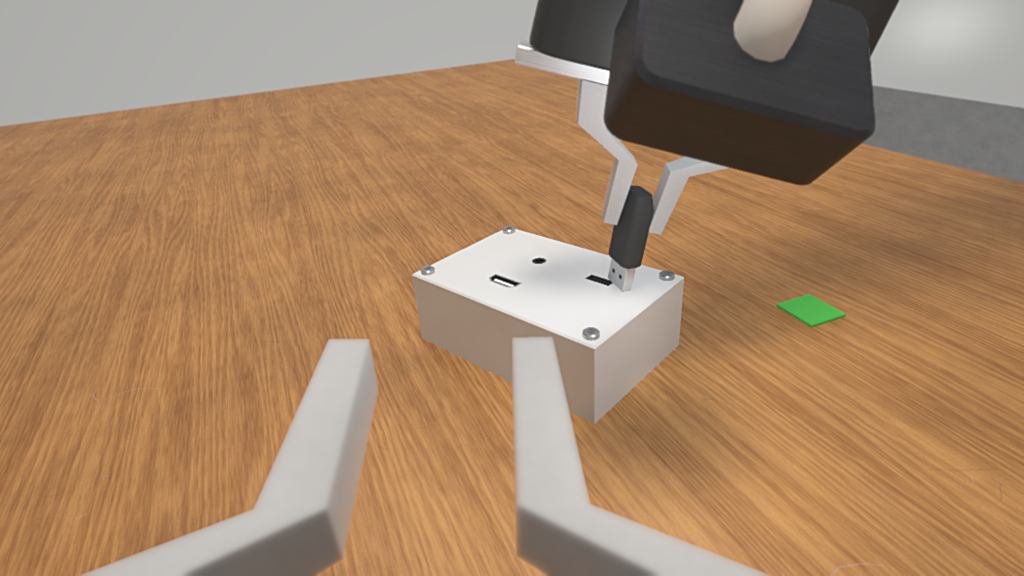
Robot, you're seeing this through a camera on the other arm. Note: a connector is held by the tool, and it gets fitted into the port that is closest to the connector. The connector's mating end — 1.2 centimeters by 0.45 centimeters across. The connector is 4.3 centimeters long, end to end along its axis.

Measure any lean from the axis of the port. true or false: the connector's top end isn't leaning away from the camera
true

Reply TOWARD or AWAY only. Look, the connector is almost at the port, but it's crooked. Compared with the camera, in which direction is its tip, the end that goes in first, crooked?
AWAY

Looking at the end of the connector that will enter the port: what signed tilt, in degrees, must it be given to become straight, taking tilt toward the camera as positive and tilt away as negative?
2°

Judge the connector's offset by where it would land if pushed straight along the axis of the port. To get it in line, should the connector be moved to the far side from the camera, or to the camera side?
To the far side from the camera, 5.7 mm.

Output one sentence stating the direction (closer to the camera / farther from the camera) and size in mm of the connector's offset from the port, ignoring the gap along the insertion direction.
The connector is 5.7 mm closer to the camera.

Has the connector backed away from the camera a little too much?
No

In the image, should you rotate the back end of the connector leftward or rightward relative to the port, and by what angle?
Leftward, 9°

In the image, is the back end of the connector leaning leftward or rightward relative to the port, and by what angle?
Rightward, 9°

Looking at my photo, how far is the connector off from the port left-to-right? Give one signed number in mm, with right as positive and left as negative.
+8.3 mm

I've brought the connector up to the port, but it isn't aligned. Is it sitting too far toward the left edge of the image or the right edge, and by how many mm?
The right edge, 8.3 mm

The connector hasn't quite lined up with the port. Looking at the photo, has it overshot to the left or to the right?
It has overshot to the right.

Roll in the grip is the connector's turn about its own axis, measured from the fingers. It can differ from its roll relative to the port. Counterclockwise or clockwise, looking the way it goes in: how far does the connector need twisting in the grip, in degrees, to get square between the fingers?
clockwise, 26 degrees

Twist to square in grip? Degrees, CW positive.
+26°

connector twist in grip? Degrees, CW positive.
-26°

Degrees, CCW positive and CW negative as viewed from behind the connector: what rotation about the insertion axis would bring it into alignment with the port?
24°
